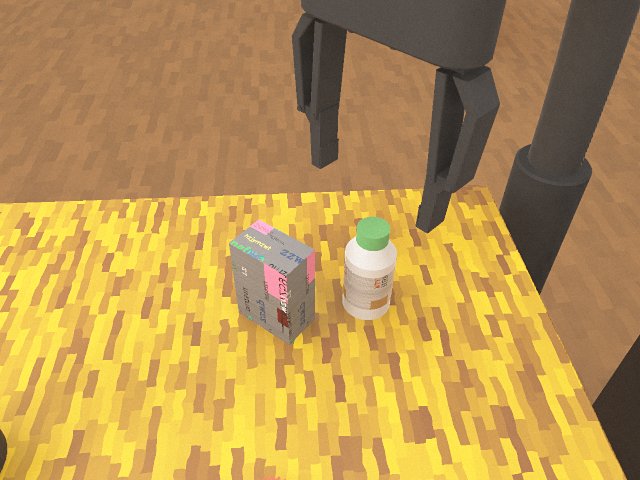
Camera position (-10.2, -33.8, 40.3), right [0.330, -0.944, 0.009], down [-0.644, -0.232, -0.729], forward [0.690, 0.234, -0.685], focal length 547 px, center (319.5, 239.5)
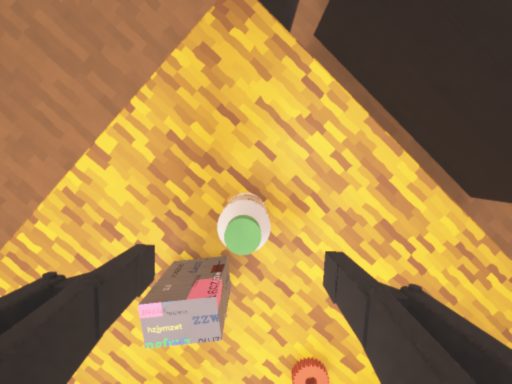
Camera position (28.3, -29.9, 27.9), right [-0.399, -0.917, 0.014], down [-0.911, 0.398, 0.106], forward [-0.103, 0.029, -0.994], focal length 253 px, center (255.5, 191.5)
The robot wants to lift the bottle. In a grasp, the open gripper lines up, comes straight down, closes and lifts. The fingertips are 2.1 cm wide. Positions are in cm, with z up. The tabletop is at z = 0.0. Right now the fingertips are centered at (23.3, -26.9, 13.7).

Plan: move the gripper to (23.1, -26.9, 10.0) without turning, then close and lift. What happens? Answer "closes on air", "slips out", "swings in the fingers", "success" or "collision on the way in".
closes on air

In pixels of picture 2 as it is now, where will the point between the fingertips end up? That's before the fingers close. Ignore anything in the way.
(243, 246)

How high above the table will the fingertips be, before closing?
10.0 cm
